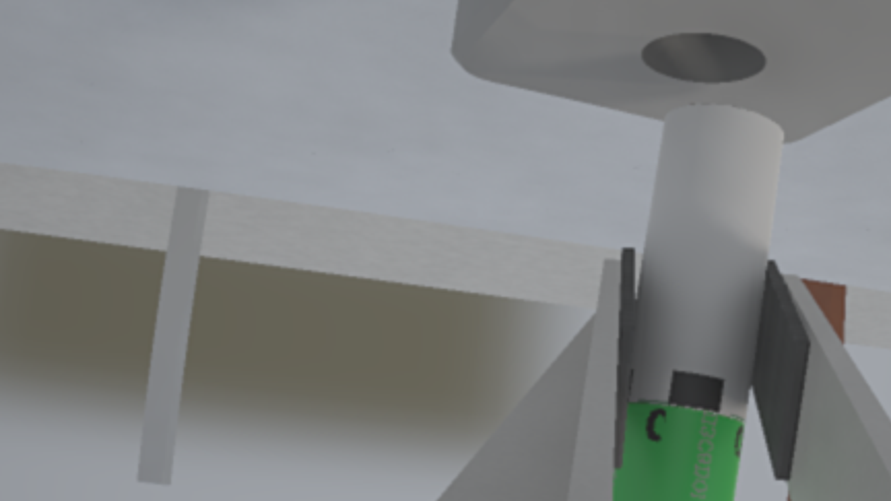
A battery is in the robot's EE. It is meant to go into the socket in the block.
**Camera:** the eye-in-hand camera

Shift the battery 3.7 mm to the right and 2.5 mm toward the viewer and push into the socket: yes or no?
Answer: No. That move goes the wrong way. Tilt the battery's back end 4 degrees to the right, pivoting on its tip. Move the battery 3.7 mm to the left and 2.5 mm toward the viewer. Then push it straight in.
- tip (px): x=724, y=126
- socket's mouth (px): x=703, y=59
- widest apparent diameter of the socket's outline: 125 px
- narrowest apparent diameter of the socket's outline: 50 px
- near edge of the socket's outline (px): x=704, y=32
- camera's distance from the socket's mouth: 17.6 cm
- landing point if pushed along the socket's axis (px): x=727, y=67
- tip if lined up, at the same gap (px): x=699, y=118
